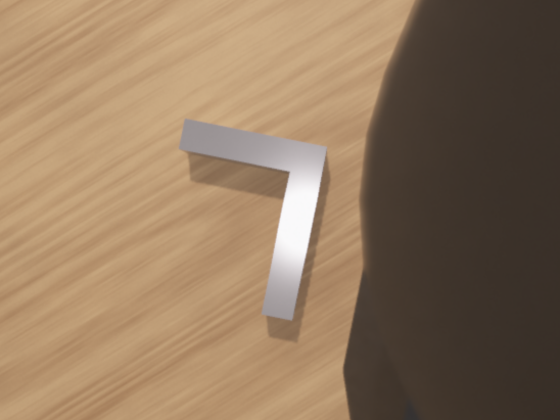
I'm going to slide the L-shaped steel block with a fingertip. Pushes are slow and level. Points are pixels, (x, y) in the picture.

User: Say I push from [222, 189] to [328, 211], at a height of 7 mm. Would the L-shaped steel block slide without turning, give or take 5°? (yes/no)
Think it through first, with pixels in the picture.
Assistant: In the picture, it goes mostly right.
The center of mass is at [273, 197].
The push's line passes through the center of mass.
Pushing right, through the center of mass, slides it with almost no turn.
Answer: yes
